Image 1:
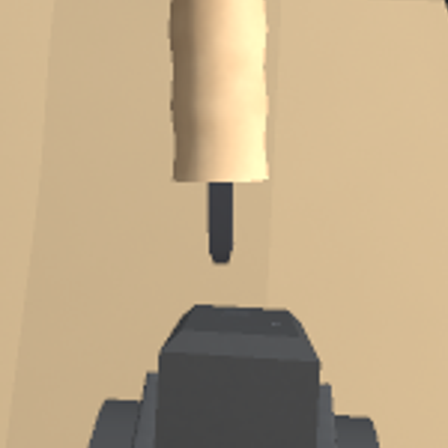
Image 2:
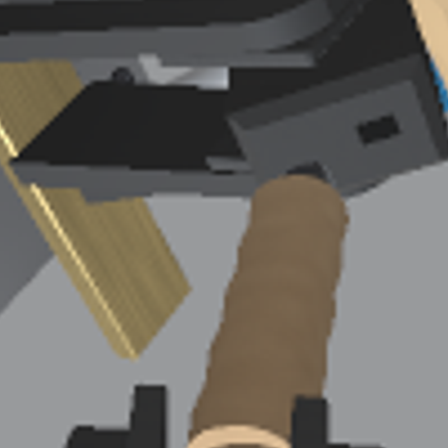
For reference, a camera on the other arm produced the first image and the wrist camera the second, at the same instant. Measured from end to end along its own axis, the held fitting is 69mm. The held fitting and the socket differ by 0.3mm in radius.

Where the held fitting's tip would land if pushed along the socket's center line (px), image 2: (307, 138)
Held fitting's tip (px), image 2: (308, 168)
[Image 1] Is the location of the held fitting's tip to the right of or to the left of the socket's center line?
Left
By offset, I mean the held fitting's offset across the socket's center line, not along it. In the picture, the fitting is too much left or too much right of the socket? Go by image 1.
Too much left
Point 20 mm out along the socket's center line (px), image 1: (245, 134)
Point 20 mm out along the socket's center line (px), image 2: (396, 243)
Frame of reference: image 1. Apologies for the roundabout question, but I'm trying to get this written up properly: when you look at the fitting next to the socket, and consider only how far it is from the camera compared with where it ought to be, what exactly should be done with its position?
Move it farther from the camera
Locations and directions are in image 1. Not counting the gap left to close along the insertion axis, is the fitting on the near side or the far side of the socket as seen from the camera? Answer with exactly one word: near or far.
near
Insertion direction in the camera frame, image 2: [0.08, -0.54, 0.84]
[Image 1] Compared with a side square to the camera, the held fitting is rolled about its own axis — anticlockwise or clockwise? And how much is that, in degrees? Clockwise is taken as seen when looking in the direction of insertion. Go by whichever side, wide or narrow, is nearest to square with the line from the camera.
Unclear from this view: probably between 12° clockwise and 25° anticlockwise. A closer look or another angle would help.
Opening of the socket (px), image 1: (236, 312)
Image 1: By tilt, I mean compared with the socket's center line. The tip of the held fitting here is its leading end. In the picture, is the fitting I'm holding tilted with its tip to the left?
No
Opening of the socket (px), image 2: (378, 130)
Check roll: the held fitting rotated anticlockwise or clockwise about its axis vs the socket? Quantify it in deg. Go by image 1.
Can't tell exactly from this view: somewhere between 5° clockwise and 25° anticlockwise. A closer look or another angle would help.
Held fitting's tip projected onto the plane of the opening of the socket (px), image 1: (218, 322)
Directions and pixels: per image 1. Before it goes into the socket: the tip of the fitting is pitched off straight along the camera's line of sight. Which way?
Away from the lens
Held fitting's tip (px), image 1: (221, 262)
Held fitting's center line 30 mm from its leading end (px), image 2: (267, 365)
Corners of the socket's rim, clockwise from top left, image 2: (355, 125), (393, 113), (401, 134), (363, 145)
